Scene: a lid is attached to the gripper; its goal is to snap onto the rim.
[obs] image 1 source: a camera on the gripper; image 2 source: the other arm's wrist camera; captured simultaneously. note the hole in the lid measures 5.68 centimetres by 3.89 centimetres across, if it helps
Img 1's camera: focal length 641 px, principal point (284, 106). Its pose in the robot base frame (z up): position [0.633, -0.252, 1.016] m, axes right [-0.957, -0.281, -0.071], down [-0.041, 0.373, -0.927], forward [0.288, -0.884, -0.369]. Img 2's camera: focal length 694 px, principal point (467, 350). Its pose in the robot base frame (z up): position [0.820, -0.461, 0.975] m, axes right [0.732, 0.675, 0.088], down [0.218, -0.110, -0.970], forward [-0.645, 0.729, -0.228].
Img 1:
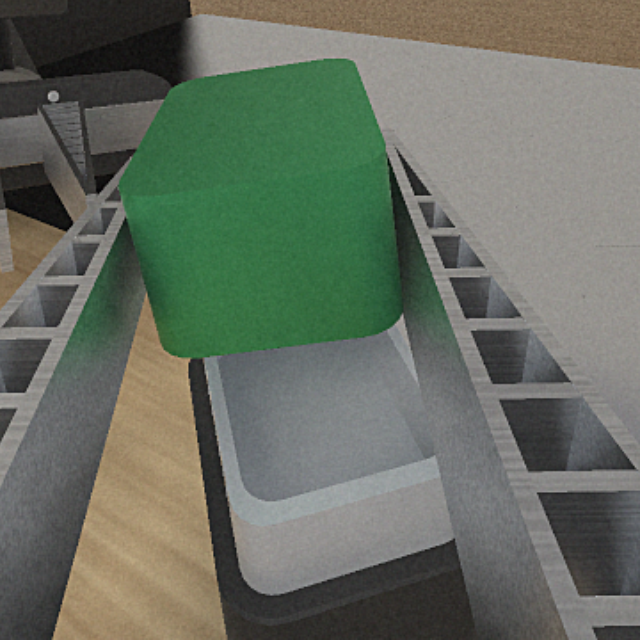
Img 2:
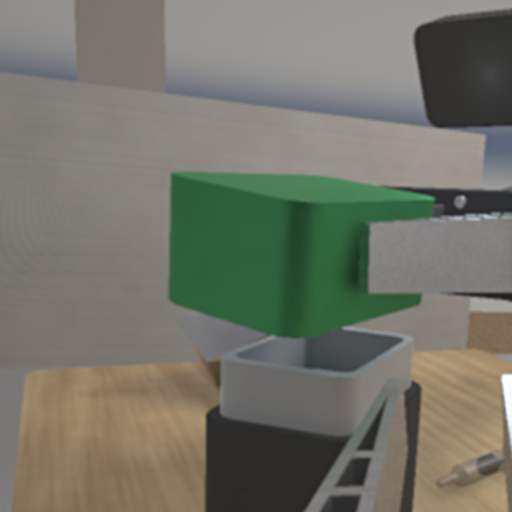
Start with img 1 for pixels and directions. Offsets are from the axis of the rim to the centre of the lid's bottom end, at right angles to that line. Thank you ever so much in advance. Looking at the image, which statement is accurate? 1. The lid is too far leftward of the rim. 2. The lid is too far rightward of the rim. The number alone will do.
1
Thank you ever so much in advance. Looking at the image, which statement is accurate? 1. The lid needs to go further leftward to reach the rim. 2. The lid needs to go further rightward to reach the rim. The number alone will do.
2
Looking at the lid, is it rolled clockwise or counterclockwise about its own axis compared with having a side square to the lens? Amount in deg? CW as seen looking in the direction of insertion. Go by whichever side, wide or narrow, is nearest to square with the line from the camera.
clockwise, 6°
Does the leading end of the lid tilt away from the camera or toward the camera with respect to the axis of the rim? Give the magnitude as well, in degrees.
toward, 2°
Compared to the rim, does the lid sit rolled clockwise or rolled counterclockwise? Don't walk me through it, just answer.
clockwise
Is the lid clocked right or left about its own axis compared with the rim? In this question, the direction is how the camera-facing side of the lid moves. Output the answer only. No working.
left
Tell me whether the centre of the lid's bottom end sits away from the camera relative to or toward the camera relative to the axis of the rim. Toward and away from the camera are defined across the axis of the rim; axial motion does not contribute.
away
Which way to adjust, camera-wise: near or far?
Near.
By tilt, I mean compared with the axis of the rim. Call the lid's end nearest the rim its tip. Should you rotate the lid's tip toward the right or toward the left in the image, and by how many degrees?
Toward the left, 5°
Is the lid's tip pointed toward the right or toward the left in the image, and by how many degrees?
Toward the right, 5°
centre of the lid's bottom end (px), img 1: (281, 247)
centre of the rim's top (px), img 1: (310, 364)
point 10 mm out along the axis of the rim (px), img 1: (307, 322)
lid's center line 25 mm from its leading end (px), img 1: (261, 134)
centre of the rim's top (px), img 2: (327, 346)
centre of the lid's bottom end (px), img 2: (305, 300)
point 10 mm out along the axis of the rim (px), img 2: (328, 312)
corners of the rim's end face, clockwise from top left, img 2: (211, 358), (307, 321), (418, 336), (353, 379)
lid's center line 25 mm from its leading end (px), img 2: (313, 204)
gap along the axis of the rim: 16 mm
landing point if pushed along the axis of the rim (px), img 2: (303, 358)
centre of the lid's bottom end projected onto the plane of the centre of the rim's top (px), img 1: (287, 310)
